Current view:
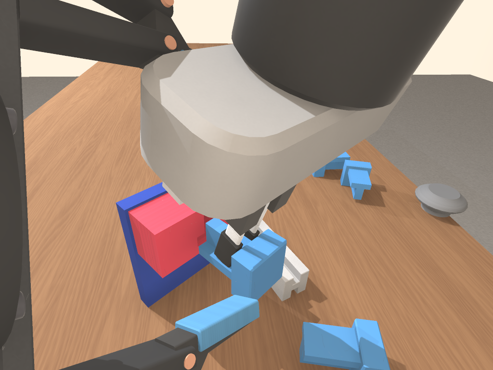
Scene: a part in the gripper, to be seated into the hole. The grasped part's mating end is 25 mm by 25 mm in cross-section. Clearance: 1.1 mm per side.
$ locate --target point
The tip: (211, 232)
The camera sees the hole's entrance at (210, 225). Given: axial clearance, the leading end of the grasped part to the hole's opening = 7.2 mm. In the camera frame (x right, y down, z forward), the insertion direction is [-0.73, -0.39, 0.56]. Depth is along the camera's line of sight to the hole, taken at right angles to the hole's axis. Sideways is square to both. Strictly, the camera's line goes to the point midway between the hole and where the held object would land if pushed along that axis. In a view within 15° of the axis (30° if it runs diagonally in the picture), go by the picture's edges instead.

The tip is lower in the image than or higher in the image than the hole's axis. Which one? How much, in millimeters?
4.3 mm lower
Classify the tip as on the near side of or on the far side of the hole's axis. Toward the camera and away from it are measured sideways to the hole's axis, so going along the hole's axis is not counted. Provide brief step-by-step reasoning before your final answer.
Tip at (211, 232), hole at (210, 225)
Gap along the axis ≈ 7.2 mm
Pushed straight in, it lands at (205, 228)
Its miss has a component of 2.6 px to the near side
Scale that way ≈ 0.77 px/mm
Offset = 2.6 / 0.77 = 3.4 mm
Answer: Near side
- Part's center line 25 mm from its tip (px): (235, 250)
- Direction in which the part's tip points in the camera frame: [-0.73, -0.39, 0.56]
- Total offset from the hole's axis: 5.5 mm
